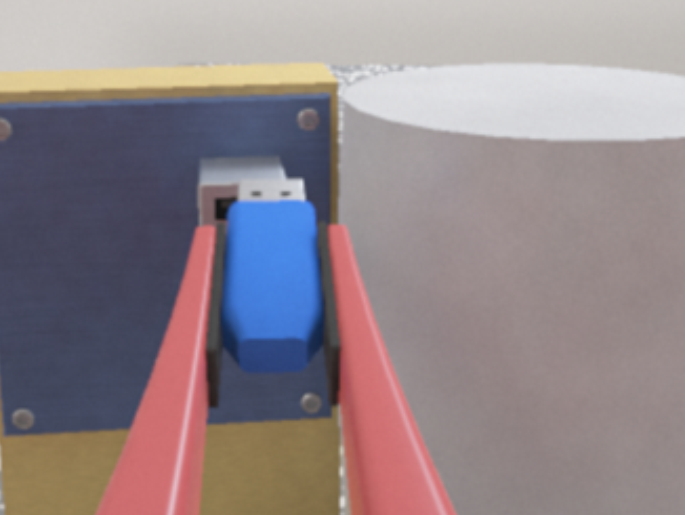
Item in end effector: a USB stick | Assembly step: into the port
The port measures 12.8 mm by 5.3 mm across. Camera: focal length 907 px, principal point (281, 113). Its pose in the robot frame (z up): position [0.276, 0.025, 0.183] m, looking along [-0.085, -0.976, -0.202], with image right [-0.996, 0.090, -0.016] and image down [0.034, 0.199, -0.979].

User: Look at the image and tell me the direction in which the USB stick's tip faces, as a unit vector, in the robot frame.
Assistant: [-0.08, -0.97, 0.22]
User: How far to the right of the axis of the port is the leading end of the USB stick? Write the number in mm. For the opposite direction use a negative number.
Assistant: 6
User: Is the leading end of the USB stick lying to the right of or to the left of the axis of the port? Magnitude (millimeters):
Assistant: 6 mm right
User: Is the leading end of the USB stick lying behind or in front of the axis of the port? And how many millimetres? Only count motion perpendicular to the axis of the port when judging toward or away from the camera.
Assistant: 10 mm in front
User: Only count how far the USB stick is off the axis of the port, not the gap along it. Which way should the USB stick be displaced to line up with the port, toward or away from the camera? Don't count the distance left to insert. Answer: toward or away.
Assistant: away
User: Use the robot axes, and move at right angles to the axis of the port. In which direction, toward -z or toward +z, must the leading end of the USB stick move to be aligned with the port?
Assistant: -z
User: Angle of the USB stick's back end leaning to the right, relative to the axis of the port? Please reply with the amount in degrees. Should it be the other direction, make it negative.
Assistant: -6
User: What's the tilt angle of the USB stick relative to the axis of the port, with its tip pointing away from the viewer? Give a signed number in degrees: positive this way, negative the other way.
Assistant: -12
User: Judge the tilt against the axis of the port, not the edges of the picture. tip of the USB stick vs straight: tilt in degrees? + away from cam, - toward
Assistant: -12°
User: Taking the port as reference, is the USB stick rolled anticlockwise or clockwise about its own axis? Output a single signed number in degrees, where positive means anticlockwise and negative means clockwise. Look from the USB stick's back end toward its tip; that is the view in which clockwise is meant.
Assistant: 0
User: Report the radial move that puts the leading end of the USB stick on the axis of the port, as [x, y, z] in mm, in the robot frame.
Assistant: [4.6, 0.0, -10.5]
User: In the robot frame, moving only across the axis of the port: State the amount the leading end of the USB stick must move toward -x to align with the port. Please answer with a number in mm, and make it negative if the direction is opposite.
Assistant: -5
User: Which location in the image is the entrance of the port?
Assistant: (243, 208)
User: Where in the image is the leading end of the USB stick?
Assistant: (271, 189)
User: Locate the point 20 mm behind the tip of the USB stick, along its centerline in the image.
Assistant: (271, 246)
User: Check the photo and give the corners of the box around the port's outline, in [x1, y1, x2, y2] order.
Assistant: [213, 195, 273, 221]
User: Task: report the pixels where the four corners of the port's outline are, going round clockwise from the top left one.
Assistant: (213, 197), (272, 195), (273, 218), (214, 221)
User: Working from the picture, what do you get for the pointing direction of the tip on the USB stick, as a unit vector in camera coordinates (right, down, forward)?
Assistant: [-0.02, -0.41, 0.91]
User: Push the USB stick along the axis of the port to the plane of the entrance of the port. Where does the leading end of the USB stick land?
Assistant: (264, 160)
